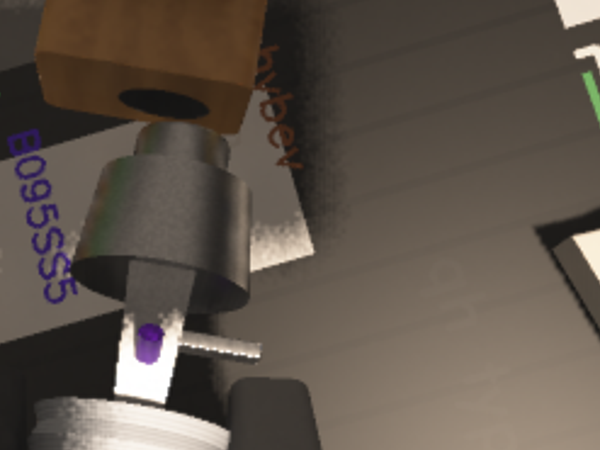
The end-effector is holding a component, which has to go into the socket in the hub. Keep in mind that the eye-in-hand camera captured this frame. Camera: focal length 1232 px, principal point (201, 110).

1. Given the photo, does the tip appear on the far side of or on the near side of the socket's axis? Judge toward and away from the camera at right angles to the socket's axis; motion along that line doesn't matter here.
Near side
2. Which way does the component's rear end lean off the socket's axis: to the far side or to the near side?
Near side
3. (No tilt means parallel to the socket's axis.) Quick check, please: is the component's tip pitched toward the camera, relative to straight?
No
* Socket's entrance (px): (163, 104)
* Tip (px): (184, 140)
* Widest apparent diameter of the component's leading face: 89 px
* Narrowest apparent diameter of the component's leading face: 34 px
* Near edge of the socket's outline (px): (165, 91)
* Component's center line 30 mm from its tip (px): (135, 420)
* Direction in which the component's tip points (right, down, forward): [0.15, -0.90, 0.41]
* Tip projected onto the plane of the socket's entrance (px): (194, 81)
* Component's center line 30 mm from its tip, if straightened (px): (136, 425)
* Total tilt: 8 degrees
